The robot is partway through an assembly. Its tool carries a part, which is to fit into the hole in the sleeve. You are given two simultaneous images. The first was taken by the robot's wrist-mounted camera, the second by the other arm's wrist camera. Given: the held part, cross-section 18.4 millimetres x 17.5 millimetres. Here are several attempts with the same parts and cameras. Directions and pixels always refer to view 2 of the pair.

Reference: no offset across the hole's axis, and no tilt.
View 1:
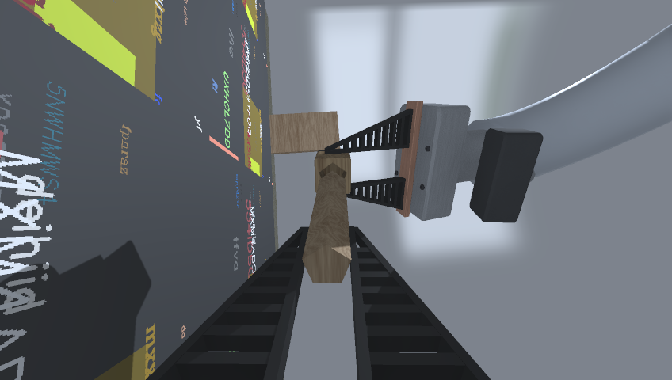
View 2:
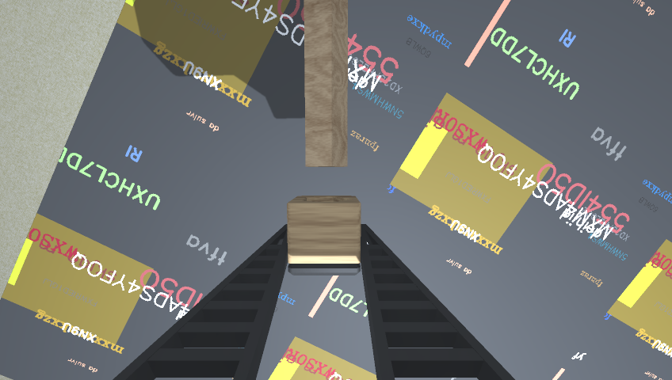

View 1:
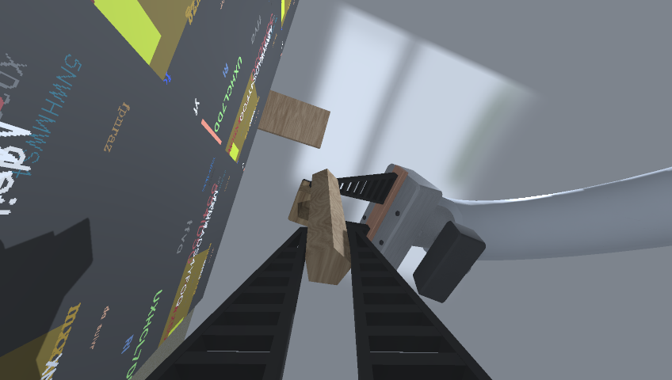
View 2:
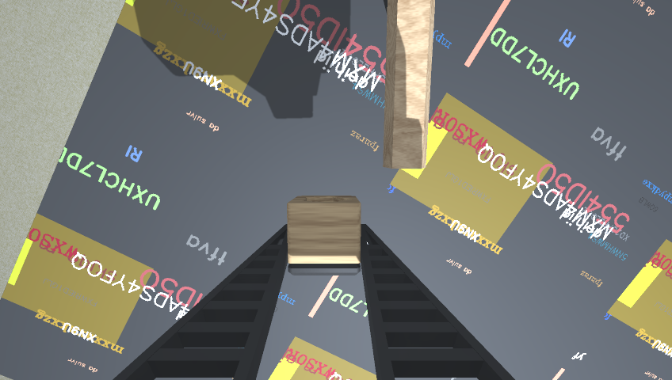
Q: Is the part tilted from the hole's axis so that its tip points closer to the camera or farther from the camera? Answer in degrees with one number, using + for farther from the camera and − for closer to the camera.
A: 4
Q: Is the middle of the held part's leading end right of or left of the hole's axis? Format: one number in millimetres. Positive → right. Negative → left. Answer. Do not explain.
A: 34.1
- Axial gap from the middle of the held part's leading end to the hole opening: 13.7 mm
